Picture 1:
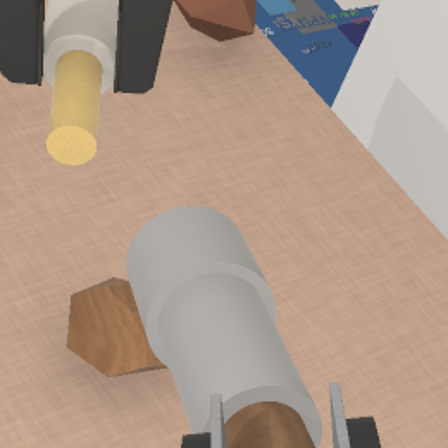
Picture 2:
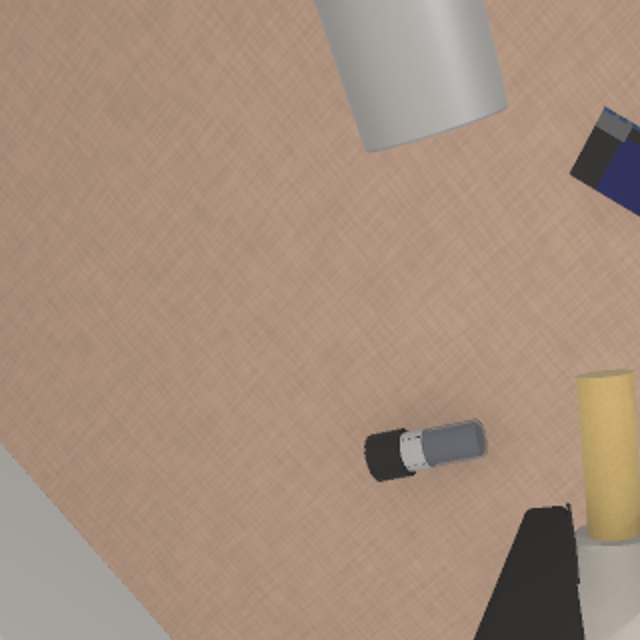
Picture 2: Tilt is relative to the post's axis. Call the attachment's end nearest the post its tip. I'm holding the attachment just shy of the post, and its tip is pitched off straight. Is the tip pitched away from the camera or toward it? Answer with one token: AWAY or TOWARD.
AWAY

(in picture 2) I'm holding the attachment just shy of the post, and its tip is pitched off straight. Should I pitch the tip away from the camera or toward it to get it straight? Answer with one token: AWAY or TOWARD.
TOWARD

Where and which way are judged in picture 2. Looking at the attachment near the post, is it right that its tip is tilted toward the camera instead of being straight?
No

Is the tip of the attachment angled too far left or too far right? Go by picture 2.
Too far right

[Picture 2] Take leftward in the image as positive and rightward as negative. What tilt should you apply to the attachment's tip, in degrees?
9°

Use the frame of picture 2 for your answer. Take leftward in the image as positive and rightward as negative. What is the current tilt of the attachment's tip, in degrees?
-9°

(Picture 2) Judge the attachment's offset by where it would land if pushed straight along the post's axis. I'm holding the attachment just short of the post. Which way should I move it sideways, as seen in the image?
Right.

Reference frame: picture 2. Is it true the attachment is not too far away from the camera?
Yes
